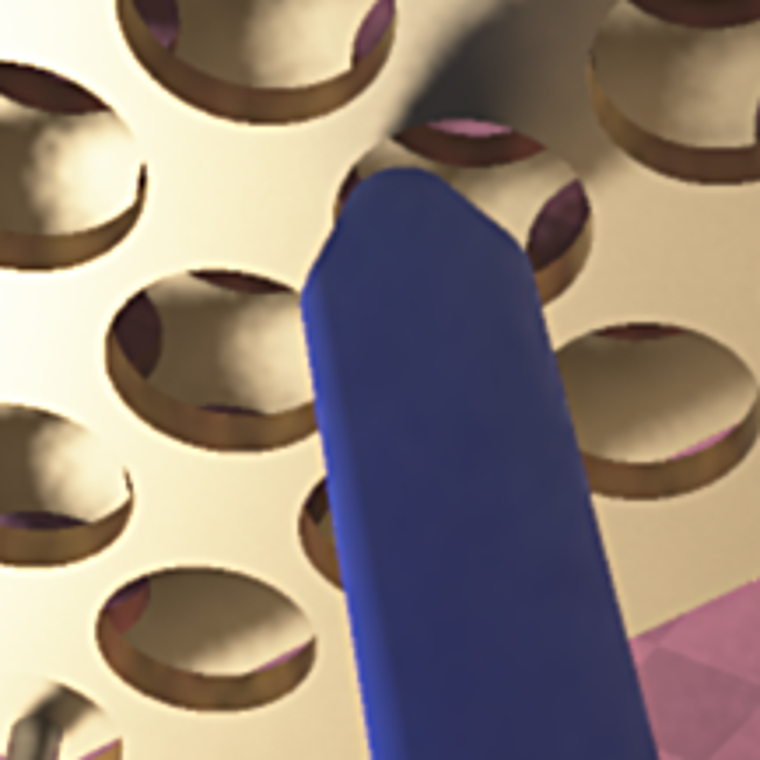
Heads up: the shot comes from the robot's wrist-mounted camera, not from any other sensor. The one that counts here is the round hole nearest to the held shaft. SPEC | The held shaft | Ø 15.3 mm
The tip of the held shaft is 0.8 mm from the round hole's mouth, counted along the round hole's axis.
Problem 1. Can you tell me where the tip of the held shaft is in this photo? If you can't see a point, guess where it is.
(400, 211)

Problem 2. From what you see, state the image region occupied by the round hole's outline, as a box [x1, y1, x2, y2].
[332, 120, 594, 327]

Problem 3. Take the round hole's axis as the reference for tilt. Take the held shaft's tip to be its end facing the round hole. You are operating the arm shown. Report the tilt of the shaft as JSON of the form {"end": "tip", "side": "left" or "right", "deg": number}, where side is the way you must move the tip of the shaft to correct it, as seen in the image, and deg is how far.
{"end": "tip", "side": "right", "deg": 10}

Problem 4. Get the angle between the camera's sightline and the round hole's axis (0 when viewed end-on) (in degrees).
39°

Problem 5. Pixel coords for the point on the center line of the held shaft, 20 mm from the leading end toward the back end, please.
(441, 411)

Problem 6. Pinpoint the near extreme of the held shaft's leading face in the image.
(402, 165)

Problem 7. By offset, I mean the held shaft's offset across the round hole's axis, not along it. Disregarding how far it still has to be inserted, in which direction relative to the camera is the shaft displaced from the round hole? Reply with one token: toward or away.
toward

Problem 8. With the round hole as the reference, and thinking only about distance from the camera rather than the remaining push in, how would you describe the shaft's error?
Closer to the camera than the target

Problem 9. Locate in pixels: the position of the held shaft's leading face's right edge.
(455, 209)

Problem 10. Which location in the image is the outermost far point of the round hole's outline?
(455, 326)

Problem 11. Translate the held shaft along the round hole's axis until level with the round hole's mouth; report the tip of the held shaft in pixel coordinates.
(400, 203)

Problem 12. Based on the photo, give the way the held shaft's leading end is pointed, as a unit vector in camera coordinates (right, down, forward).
[-0.18, -0.71, 0.68]
